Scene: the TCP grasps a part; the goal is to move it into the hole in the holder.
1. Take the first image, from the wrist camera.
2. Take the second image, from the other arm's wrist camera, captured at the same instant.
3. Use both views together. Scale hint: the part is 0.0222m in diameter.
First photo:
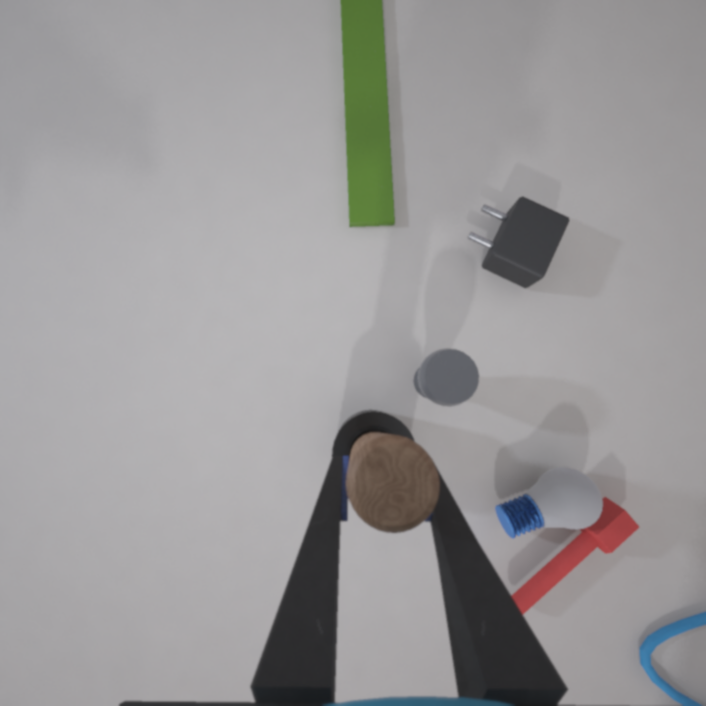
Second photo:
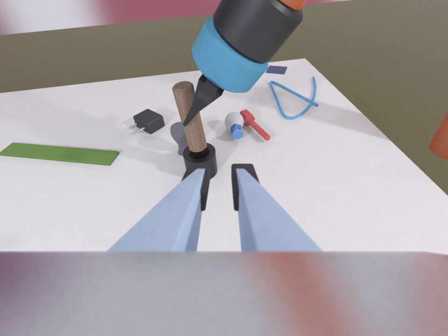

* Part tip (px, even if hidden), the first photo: (374, 457)
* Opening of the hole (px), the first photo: (374, 454)
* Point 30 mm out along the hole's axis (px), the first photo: (379, 466)
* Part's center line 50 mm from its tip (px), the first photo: (383, 469)
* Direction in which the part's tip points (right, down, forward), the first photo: [0.01, 0.21, 0.98]
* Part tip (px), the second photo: (198, 147)
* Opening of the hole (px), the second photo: (199, 152)
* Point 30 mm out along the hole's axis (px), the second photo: (195, 132)
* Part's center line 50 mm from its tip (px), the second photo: (189, 111)
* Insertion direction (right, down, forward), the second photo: [0.06, 0.73, 0.68]
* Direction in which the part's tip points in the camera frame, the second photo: [0.14, 0.74, 0.66]
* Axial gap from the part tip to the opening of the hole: 7.1 mm
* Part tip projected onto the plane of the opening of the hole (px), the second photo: (199, 152)
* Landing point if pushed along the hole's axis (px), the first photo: (373, 455)
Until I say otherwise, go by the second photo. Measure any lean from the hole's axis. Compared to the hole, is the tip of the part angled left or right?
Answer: Right.
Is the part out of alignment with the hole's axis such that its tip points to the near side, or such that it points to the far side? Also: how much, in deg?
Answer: Near side, 1 degree
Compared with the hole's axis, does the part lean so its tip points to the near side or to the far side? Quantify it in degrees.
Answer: Near side, 1 degree
